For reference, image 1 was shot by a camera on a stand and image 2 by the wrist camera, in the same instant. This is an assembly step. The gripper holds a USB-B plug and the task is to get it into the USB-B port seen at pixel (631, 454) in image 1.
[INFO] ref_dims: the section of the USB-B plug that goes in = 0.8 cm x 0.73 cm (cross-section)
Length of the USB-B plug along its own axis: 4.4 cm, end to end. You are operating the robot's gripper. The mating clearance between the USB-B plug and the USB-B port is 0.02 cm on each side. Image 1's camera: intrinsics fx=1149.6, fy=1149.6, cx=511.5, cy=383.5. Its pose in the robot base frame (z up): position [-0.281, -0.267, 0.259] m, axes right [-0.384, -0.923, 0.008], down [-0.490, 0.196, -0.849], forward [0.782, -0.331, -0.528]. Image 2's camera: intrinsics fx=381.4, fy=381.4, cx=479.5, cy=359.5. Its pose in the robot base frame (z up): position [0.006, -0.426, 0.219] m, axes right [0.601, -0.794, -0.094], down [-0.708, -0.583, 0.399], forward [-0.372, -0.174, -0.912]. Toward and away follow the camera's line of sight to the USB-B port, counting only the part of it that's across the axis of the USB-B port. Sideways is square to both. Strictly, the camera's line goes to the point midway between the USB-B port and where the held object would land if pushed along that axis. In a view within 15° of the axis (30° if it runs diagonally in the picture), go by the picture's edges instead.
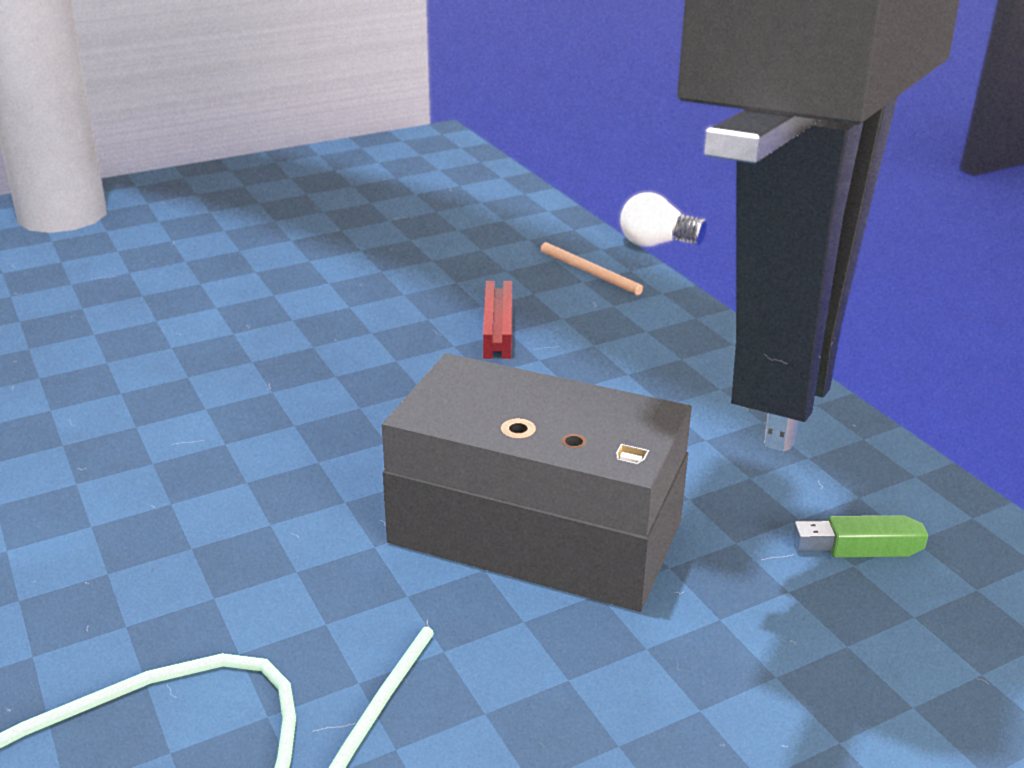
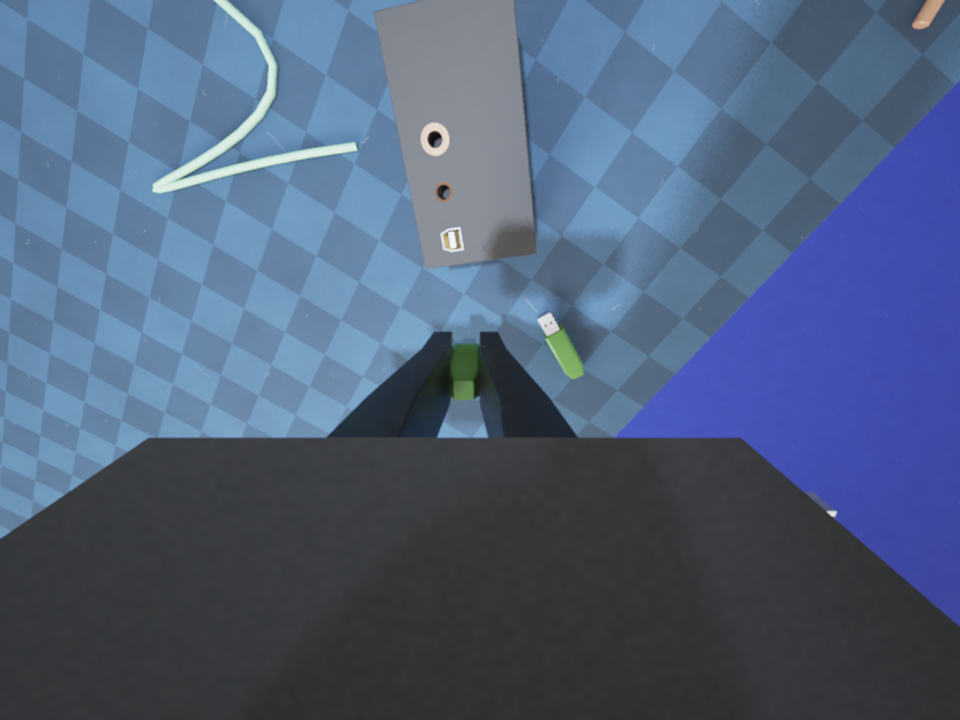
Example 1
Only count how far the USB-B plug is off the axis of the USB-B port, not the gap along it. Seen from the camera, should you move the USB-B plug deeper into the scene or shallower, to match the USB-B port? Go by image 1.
Deeper

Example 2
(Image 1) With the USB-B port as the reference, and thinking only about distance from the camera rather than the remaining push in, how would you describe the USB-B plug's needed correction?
Further from the camera

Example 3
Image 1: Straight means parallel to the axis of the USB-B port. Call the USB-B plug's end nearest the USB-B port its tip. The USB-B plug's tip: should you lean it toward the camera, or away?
away

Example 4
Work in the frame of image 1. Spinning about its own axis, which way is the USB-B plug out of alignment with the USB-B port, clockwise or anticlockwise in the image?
It's out clockwise.

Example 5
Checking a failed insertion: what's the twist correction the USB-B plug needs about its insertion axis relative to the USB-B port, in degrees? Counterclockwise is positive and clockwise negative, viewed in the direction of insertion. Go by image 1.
8.4°
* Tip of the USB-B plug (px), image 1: (777, 444)
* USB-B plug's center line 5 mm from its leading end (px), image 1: (779, 429)
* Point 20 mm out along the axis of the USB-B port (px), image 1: (635, 400)
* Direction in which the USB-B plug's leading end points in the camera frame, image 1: [-0.02, 0.90, 0.44]
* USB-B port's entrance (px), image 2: (452, 240)
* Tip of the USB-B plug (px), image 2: (467, 346)
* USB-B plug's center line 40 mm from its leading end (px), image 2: (464, 385)
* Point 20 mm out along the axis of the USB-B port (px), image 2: (443, 246)
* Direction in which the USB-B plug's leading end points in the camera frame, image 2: [0.00, -0.36, 0.93]
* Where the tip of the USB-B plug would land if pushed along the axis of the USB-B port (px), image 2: (471, 335)
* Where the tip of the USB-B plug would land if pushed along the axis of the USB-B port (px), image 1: (771, 483)
